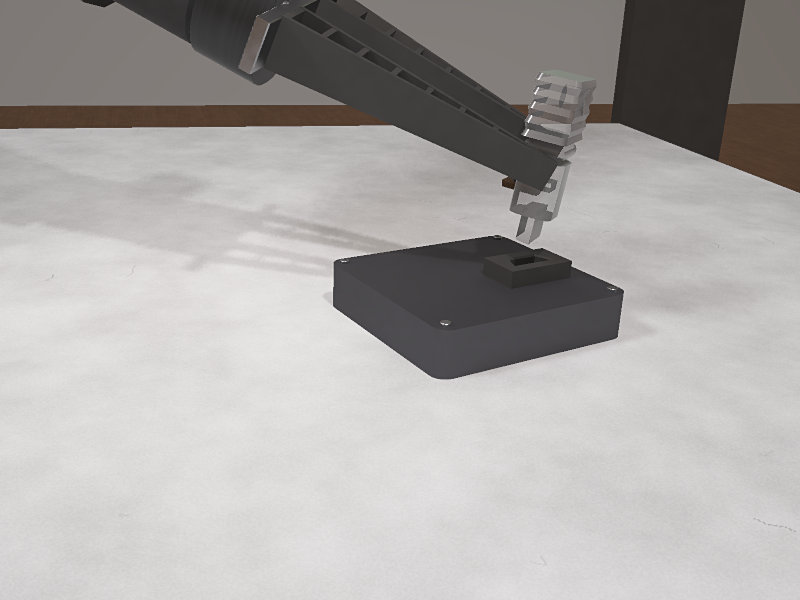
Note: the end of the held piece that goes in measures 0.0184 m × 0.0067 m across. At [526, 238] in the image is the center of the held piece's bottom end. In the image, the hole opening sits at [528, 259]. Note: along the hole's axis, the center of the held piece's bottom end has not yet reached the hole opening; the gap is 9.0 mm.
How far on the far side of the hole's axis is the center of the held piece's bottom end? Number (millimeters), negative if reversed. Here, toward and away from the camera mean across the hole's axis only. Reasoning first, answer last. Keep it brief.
Bottom at [526, 238], hole at [528, 259]
Gap along the axis ≈ 9.0 mm
Pushed straight in, it lands at [525, 257]
Its miss has a component of 1.2 px away from the camera
Scale that way ≈ 0.7 px/mm
Offset = 1.2 / 0.7 = 1.7 mm
=> 1.7

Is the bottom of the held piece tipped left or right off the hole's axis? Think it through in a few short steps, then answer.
Bottom at [526, 238]
50 mm back along its center line: [555, 127]
If it were straight, that would be at [537, 125]
The difference has a component of 17.8 px right
At about 2.4 px/mm, that's 17.8 / 2.4 = 7.4 mm
Its rear end leans asin(7.4 / 50) = 9° that way, so its bottom points left
=> left

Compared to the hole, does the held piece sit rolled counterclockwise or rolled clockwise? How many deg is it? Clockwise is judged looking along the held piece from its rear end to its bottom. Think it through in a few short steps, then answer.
Across its bottom, its midline runs from [520, 236] to [533, 240]
Matched to the hole, that would run from [522, 236] to [531, 241]
So it's rolled about 34° counterclockwise
=> counterclockwise, 34°

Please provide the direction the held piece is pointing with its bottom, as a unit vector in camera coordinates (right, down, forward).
[-0.19, 0.92, 0.36]

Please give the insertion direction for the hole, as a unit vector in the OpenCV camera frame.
[-0.04, 0.93, 0.36]

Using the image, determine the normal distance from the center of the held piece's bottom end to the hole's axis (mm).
2.2 mm
